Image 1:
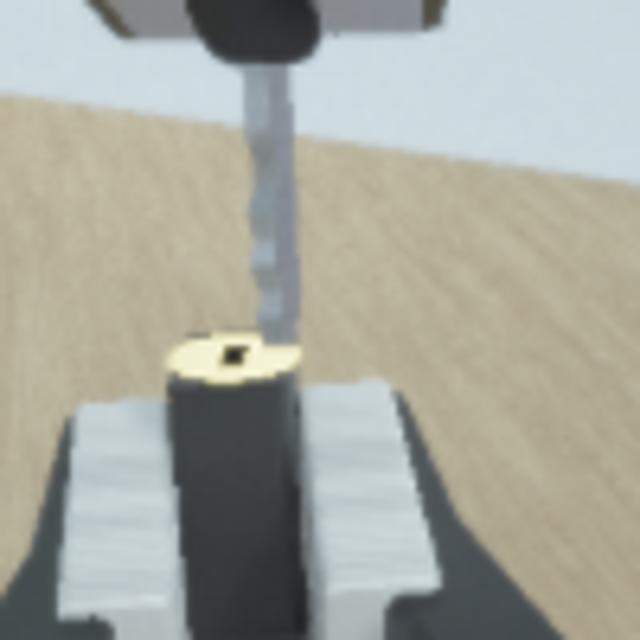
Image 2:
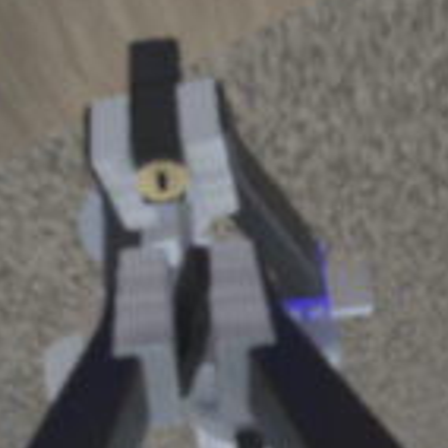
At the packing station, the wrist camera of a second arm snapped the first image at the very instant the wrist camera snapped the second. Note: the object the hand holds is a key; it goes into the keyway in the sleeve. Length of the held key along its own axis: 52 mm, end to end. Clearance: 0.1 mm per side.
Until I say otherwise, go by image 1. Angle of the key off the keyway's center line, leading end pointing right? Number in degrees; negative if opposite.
0
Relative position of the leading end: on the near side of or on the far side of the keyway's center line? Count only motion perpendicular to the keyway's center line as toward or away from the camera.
Near side
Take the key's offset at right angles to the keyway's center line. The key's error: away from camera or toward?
Toward the camera.
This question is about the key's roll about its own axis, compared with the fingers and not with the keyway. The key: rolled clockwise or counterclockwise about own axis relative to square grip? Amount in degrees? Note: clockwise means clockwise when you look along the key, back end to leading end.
Unclear from this view: probably between 43° clockwise and 5° clockwise. I'd look again from closer, or from another side.
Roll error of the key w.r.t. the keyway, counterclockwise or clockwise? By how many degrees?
Hard to tell from this view: somewhere between 33° clockwise and 4° counterclockwise. I'd look again from closer, or from another side.
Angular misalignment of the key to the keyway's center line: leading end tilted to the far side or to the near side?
Near side
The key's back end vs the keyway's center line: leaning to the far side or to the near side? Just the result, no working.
Far side
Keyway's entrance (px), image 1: (233, 356)
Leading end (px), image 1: (278, 348)
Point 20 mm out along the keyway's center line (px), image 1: (223, 144)
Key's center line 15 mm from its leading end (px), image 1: (270, 178)
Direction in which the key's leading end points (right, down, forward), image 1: [0.06, 0.96, 0.26]
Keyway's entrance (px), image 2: (161, 181)
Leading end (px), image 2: (184, 203)
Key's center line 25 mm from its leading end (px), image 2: (186, 275)
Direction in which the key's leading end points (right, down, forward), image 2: [0.00, -0.71, 0.70]
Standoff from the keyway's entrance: 2.7 mm
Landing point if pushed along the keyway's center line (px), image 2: (183, 195)
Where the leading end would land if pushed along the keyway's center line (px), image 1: (279, 376)
